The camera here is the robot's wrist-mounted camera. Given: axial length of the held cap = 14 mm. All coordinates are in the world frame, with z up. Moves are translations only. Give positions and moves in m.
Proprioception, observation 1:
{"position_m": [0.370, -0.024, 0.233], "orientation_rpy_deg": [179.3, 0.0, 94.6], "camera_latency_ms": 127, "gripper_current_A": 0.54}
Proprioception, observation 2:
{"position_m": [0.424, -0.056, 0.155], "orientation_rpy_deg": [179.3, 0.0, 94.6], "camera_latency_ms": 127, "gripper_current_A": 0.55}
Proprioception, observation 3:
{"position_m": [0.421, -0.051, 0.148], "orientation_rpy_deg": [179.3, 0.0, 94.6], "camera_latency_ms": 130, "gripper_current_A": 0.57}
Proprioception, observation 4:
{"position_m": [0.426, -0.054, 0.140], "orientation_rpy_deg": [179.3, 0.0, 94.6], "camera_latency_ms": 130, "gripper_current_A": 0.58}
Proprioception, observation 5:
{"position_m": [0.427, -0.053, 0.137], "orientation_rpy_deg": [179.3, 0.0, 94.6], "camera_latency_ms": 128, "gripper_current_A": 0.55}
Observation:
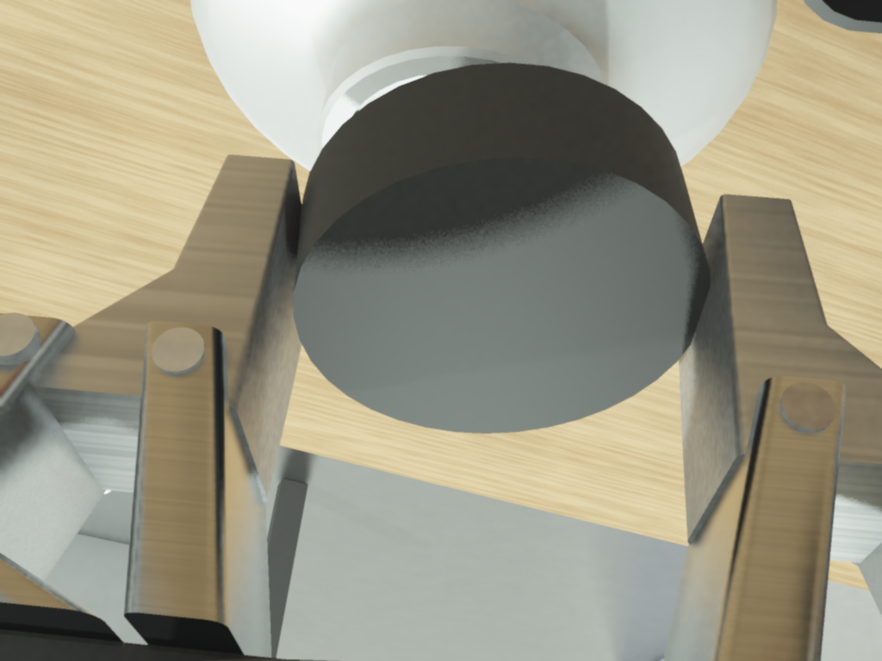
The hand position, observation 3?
[0.421, -0.051, 0.148]

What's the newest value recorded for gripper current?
0.55 A

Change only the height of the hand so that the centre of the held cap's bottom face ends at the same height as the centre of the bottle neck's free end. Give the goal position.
[0.427, -0.053, 0.121]
